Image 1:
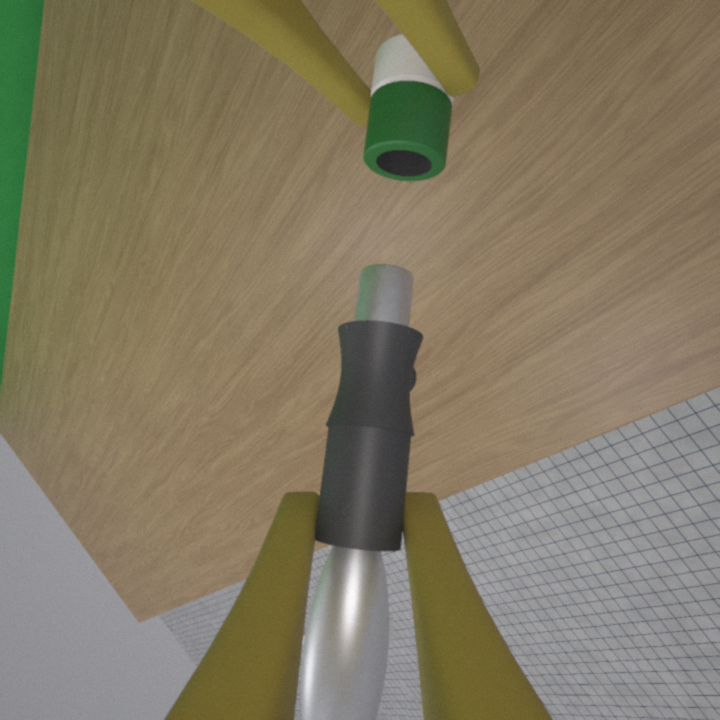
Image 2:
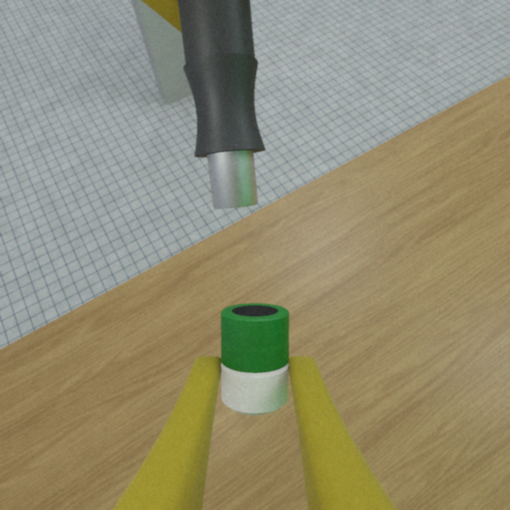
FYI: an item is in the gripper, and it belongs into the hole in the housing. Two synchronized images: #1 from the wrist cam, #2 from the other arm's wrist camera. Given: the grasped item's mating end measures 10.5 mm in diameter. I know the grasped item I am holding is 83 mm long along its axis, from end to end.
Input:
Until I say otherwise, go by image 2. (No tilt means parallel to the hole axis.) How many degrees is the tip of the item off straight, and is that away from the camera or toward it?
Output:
6°, away from the camera

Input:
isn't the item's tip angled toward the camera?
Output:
no

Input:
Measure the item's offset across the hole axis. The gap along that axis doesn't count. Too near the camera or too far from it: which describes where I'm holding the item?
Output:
Too near the camera.

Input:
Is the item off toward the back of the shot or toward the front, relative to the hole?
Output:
Toward the front

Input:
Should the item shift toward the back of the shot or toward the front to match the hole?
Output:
Toward the back

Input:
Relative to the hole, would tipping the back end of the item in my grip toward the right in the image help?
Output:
Yes

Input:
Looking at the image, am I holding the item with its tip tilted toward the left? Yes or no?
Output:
No

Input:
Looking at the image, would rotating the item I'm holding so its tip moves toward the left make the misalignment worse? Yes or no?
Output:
No

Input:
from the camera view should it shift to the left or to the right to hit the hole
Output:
to the right
